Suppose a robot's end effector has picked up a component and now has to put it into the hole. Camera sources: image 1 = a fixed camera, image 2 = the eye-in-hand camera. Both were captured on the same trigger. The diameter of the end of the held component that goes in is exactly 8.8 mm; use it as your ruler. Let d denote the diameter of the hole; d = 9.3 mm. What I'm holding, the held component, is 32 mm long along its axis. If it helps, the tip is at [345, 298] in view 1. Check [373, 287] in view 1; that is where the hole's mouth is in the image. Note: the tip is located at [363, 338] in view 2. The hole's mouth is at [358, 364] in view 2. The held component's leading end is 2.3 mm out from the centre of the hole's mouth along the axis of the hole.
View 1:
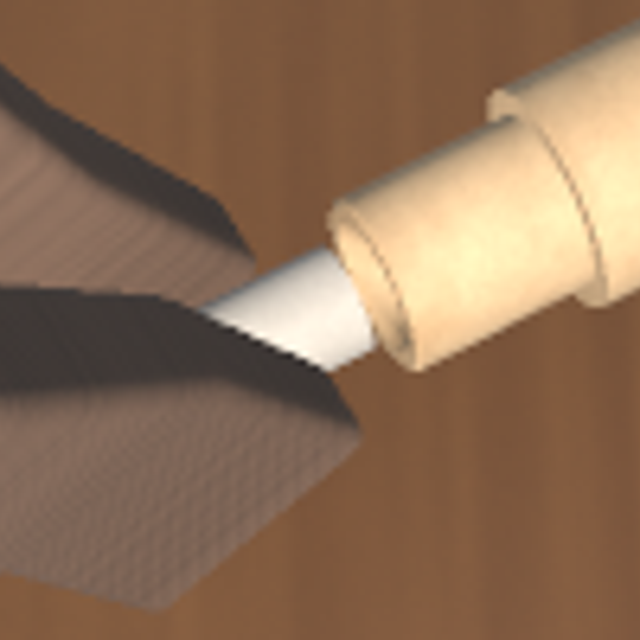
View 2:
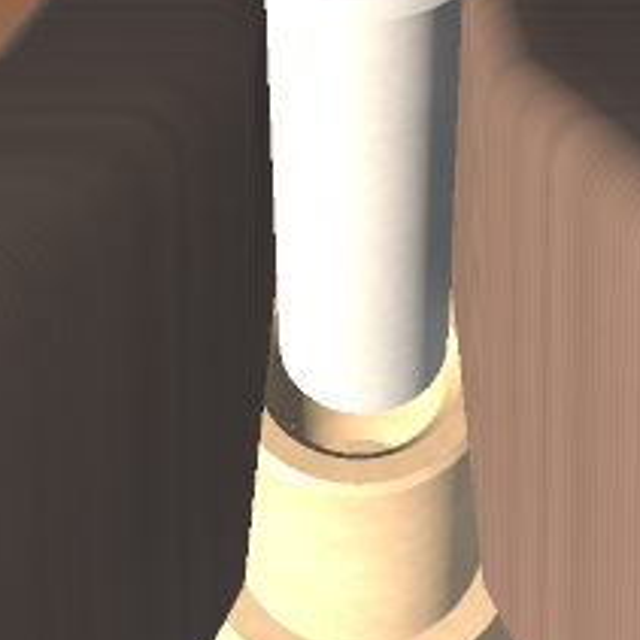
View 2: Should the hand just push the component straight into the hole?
Yes. It's lined up and straight, so slide it straight in.
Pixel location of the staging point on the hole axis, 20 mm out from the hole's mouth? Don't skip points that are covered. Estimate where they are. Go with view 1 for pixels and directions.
[140, 405]
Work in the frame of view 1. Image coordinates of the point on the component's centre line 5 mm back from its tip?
[287, 327]
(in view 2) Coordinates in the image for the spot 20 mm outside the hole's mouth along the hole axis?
[358, 109]
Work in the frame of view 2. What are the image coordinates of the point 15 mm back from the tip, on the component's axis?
[363, 146]
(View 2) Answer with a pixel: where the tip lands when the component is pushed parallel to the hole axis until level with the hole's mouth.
[363, 364]
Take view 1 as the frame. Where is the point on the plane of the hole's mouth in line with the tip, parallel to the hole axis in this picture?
[371, 285]
